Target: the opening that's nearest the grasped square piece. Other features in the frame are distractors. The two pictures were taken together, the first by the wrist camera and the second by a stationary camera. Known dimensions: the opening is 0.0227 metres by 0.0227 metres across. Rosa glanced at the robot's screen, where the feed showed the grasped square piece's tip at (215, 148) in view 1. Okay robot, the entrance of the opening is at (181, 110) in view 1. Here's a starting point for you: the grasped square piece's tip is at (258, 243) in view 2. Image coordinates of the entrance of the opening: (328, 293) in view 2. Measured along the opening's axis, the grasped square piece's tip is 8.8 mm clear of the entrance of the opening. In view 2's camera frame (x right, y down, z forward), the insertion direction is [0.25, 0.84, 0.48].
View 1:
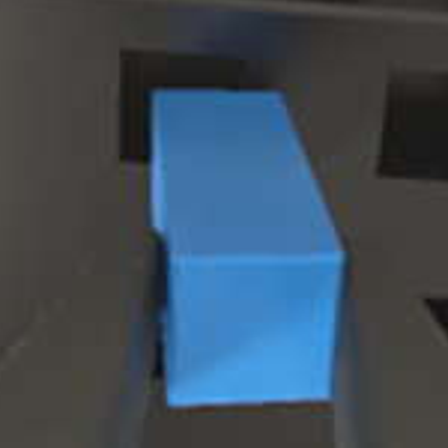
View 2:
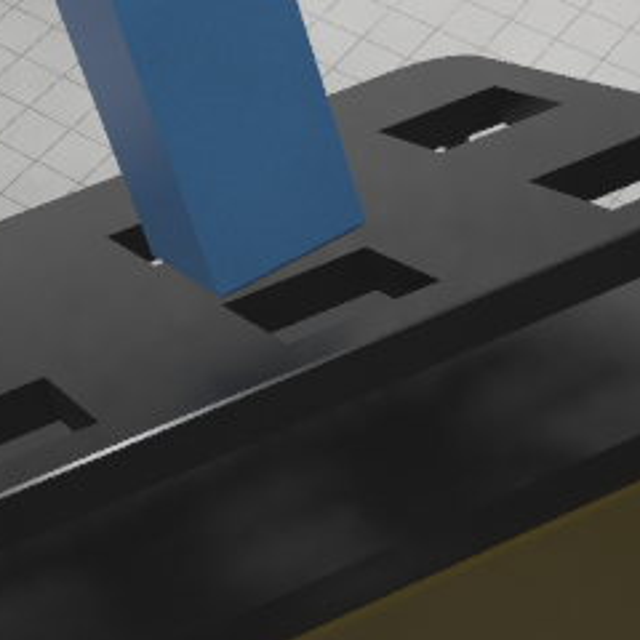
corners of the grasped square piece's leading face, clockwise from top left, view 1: (157, 93), (274, 95), (268, 199), (156, 200)
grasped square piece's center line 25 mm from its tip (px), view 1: (227, 205)
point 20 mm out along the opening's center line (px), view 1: (176, 155)
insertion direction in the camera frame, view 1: [-0.11, -0.46, 0.88]
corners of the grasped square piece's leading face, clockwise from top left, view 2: (161, 259), (290, 193), (360, 227), (224, 298)
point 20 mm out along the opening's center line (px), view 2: (291, 149)
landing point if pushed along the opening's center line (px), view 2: (275, 305)
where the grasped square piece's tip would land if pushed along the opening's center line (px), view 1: (215, 129)
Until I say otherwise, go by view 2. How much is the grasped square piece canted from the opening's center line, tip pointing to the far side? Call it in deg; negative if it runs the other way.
+4
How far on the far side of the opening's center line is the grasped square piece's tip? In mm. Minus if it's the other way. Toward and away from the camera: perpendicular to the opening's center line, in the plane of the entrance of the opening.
+1
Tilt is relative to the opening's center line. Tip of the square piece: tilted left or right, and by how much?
Right by 4°
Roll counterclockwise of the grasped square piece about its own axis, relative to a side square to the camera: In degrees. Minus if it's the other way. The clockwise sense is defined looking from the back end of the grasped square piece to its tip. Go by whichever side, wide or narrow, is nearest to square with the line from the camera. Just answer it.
+19
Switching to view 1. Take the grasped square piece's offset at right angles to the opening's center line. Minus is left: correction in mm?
-7 mm
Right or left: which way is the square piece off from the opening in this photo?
It's off to the right.
